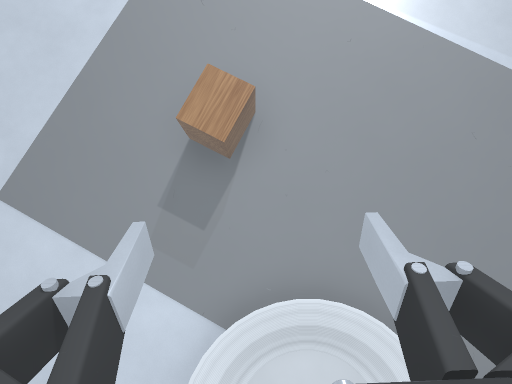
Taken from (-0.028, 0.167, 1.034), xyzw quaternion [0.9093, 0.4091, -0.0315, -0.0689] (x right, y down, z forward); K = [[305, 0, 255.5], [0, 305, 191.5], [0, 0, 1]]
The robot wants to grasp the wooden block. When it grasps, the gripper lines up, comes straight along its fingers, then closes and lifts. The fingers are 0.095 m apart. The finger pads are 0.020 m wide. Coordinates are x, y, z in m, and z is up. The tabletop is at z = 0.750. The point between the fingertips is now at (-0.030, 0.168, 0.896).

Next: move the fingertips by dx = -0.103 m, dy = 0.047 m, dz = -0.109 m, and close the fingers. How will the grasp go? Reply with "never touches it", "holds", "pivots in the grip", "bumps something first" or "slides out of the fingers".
holds
